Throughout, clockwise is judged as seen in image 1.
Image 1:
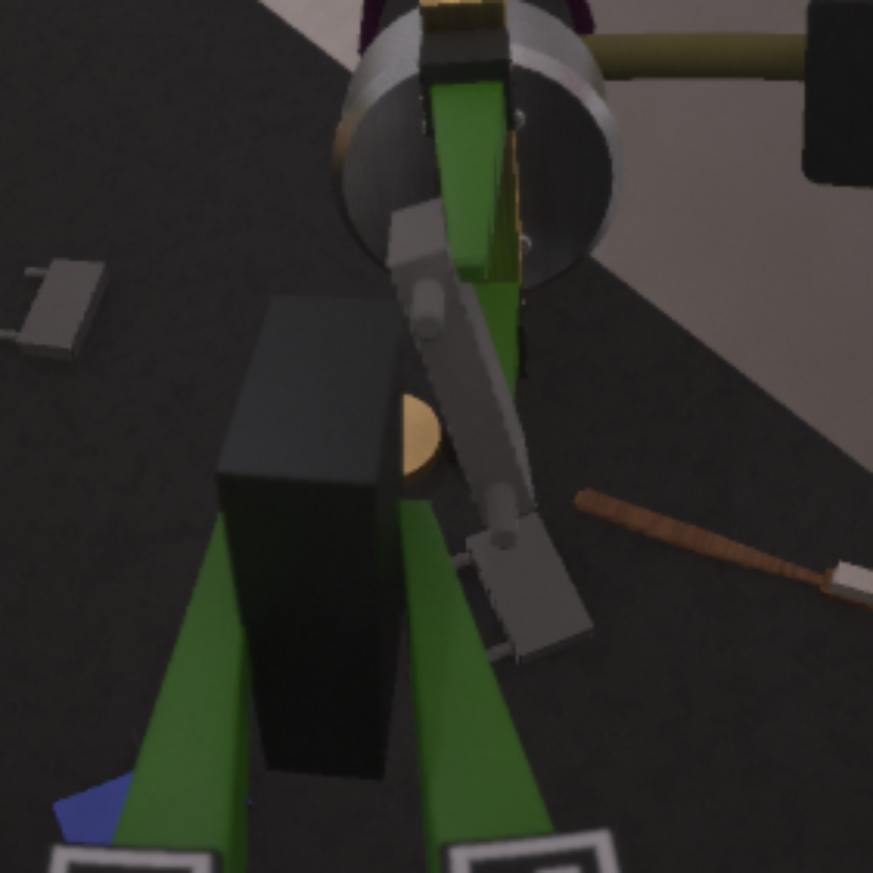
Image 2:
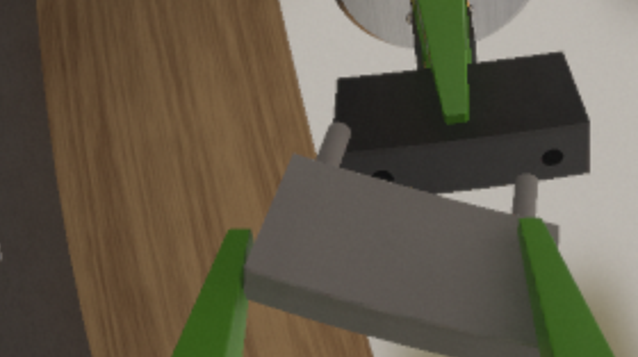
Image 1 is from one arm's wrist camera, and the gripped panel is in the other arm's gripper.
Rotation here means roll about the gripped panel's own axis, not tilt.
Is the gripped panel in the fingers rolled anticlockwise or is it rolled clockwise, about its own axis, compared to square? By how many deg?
Anticlockwise, 13°

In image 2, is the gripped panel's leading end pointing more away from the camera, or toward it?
Away
